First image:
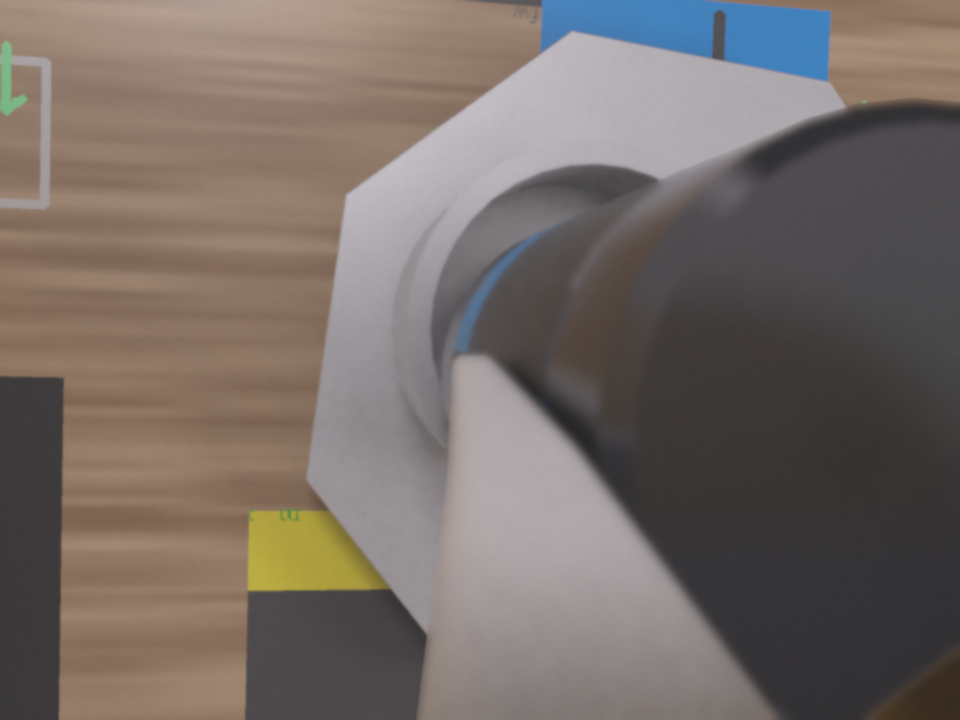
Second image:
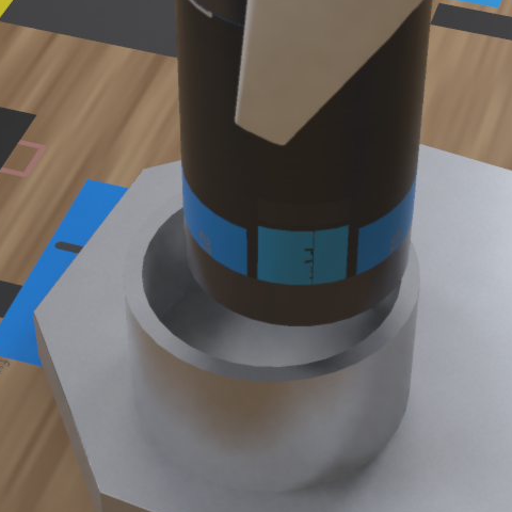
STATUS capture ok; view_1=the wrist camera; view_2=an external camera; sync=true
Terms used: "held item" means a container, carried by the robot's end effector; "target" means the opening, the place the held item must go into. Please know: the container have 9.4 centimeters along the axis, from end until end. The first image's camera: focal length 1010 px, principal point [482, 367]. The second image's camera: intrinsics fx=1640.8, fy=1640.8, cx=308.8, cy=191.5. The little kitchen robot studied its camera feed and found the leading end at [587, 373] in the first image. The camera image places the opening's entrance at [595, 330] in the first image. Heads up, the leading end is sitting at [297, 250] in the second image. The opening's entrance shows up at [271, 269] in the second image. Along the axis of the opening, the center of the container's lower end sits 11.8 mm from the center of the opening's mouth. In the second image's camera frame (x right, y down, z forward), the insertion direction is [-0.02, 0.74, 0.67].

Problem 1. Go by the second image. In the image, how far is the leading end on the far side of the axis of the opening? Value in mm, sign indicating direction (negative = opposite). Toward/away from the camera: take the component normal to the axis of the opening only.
-6.2
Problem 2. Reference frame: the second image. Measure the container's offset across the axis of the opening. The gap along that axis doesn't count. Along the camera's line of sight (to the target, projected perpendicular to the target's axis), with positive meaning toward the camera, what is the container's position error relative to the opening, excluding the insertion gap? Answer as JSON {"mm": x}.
{"mm": 6.2}
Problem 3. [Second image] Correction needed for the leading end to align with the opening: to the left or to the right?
left
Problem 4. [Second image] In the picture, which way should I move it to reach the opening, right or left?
left
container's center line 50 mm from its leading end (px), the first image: [702, 394]
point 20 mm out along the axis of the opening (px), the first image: [629, 331]
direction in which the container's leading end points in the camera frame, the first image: [-0.16, -0.04, 0.99]
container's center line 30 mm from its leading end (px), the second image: [300, 144]
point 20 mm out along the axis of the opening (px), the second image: [272, 202]
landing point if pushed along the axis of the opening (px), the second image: [296, 289]
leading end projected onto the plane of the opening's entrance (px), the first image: [569, 370]
